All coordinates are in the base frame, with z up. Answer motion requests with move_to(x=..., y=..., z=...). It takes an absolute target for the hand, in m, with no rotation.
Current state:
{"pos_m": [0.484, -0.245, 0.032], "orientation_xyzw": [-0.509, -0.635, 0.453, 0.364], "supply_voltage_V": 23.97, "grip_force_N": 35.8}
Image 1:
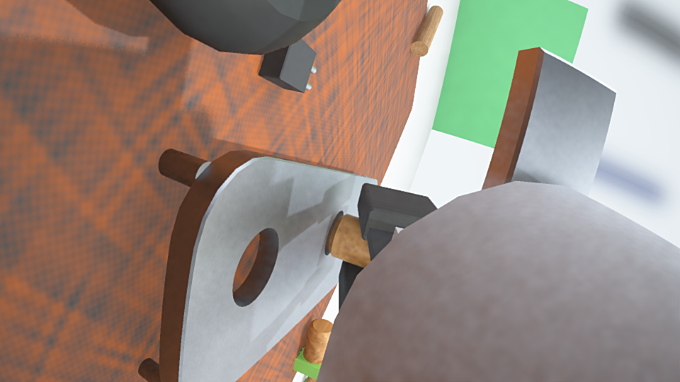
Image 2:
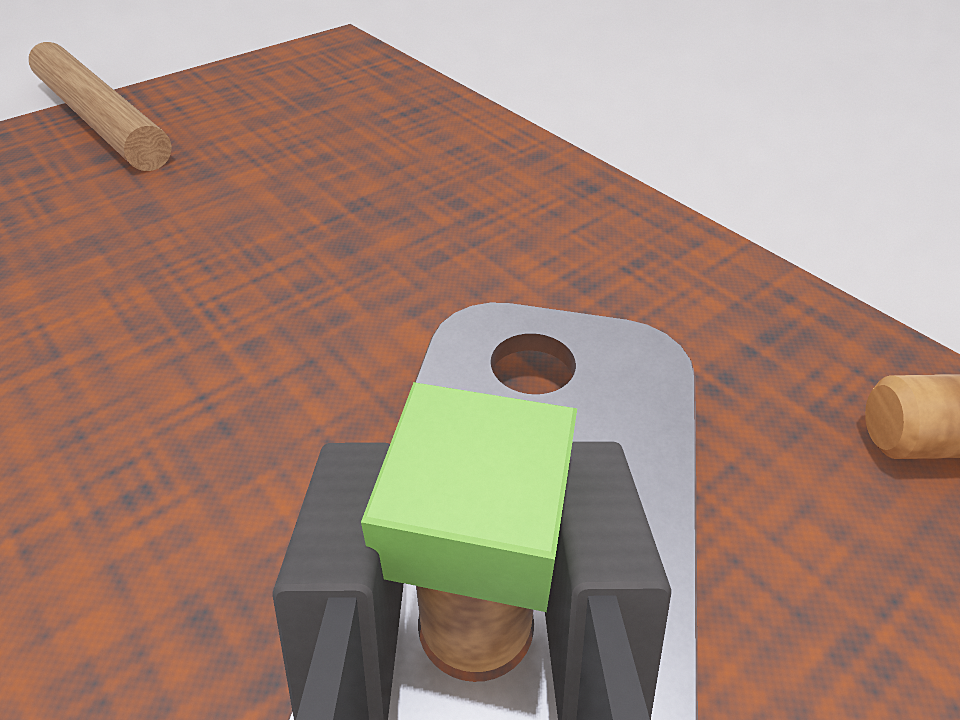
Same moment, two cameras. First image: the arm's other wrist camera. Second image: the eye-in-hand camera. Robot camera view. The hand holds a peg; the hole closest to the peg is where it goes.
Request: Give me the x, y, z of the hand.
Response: [0.484, -0.245, 0.032]
